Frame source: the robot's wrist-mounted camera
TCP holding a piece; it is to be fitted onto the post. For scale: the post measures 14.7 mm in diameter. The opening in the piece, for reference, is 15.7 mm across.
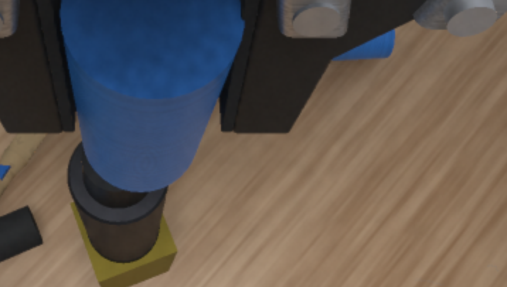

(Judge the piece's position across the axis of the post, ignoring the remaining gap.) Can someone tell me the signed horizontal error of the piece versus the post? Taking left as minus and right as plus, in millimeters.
+4.2 mm
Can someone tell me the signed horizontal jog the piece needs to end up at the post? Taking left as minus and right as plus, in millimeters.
-4.2 mm
